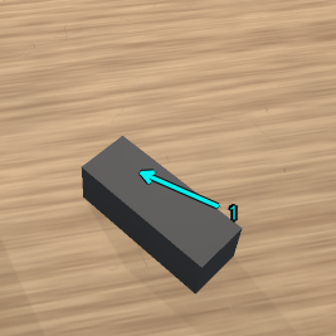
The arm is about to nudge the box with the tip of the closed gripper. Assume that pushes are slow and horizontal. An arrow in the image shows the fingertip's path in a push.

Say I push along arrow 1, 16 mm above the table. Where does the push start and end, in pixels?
From [217, 206] to [141, 173]

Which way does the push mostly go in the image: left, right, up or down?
left

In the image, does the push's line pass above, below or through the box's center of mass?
Above it

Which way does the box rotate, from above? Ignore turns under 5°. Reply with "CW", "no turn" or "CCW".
CCW
